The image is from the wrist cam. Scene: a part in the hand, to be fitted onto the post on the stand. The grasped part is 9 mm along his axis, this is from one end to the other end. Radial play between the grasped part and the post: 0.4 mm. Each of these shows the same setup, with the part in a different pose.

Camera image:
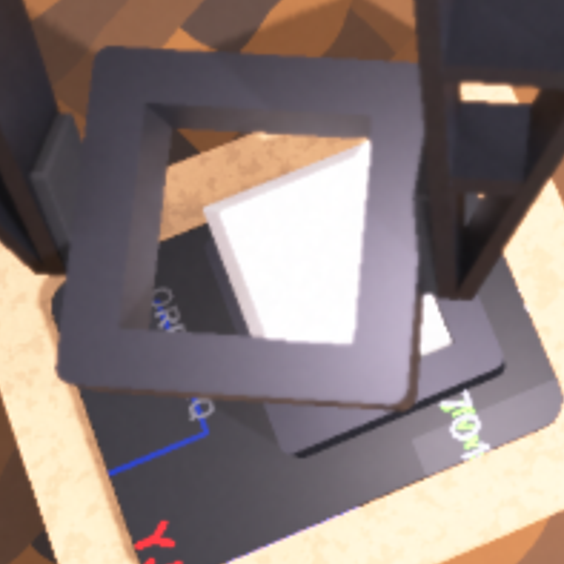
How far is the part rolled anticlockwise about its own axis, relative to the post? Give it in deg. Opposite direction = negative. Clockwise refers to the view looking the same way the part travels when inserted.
-26.6

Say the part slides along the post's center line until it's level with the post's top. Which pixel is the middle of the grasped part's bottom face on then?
(302, 280)

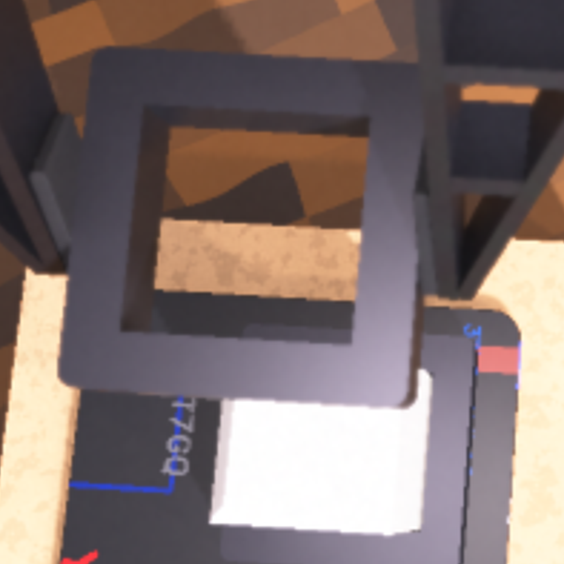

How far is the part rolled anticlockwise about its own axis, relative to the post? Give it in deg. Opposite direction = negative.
0.0

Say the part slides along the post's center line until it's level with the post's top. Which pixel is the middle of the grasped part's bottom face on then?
(310, 276)

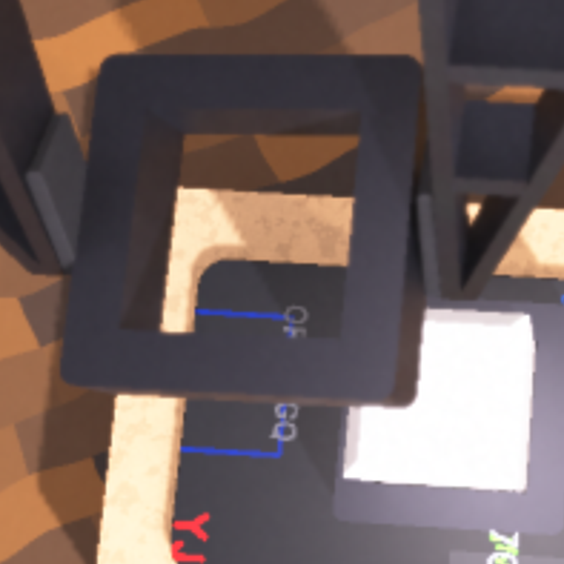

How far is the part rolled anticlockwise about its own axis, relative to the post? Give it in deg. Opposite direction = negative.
0.0

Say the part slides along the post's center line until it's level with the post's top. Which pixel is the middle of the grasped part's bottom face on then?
(324, 285)

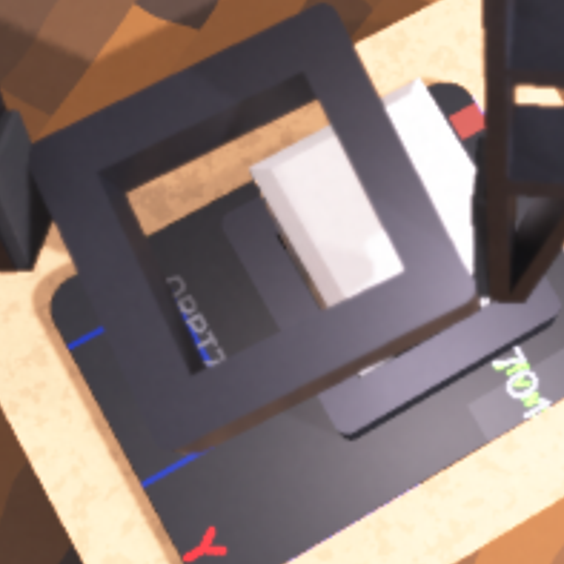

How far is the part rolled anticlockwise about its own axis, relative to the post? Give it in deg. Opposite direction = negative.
-3.7

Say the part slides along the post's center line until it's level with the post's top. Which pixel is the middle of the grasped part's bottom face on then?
(274, 251)

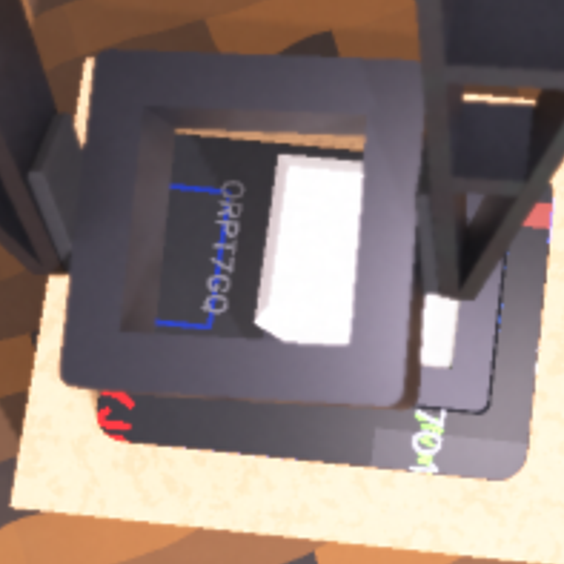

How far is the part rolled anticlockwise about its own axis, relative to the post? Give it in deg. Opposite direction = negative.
2.3

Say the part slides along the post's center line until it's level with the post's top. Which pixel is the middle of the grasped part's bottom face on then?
(315, 280)

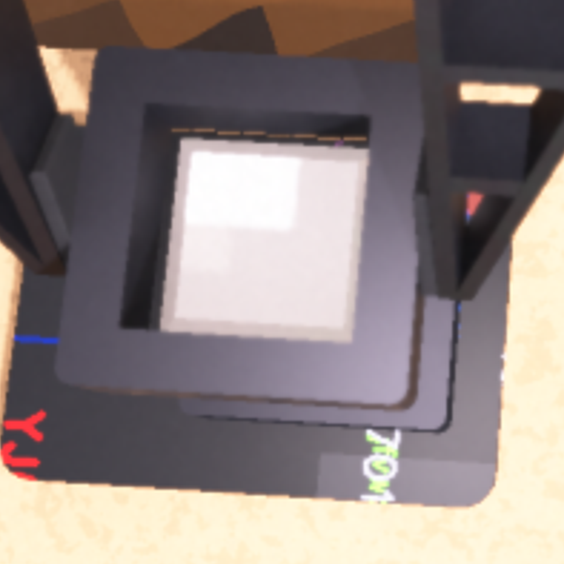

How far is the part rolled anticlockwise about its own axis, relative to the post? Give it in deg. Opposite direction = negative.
0.0

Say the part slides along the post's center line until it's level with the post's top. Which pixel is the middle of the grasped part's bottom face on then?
(267, 239)

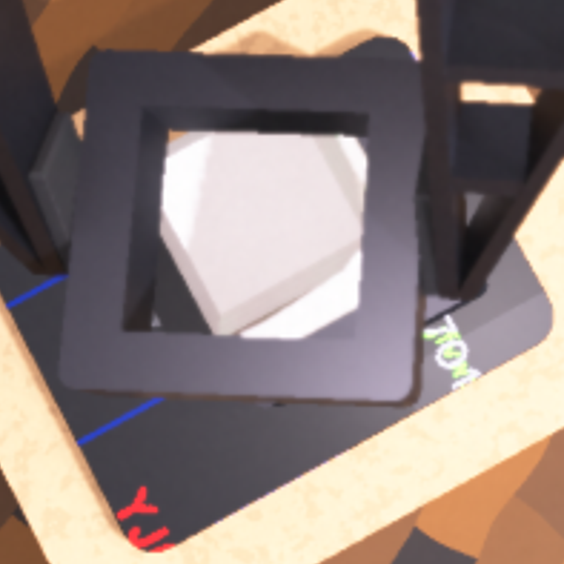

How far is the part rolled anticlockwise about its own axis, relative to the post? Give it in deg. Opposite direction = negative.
-31.0

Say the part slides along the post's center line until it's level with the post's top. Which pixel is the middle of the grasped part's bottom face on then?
(274, 242)
